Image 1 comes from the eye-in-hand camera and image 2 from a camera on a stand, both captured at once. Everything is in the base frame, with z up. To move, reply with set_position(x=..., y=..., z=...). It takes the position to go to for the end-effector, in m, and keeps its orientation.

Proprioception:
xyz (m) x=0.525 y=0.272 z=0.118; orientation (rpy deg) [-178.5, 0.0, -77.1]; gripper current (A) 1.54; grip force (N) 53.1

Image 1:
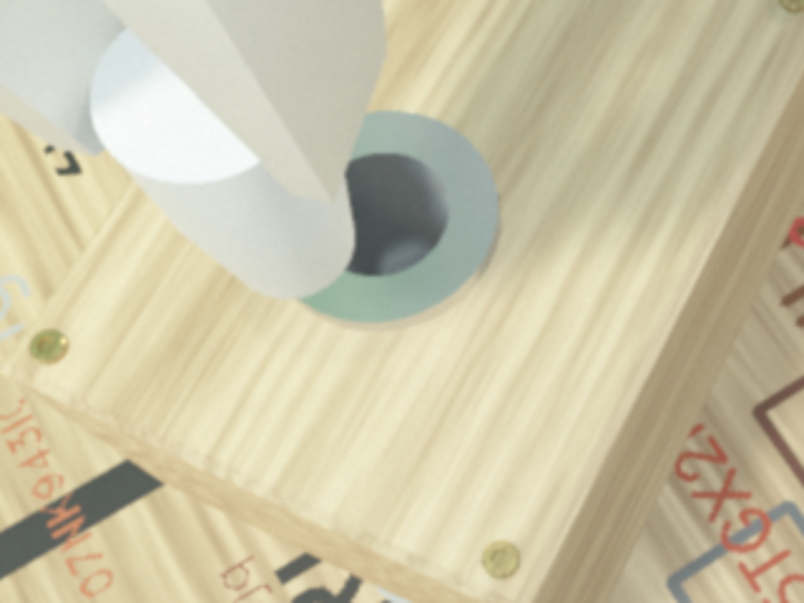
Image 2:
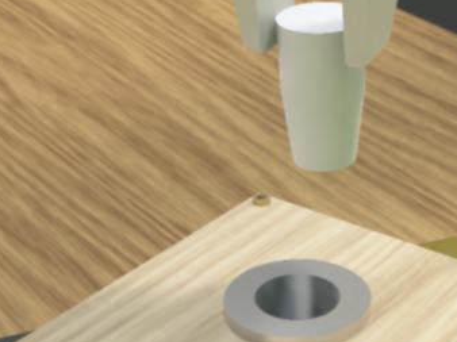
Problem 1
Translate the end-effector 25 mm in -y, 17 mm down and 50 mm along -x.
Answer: set_position(x=0.475, y=0.247, z=0.101)
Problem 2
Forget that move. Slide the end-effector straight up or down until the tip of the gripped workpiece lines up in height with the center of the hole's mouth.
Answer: set_position(x=0.525, y=0.272, z=0.092)
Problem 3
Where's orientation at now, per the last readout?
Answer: [-178.5, 0.0, -77.1]
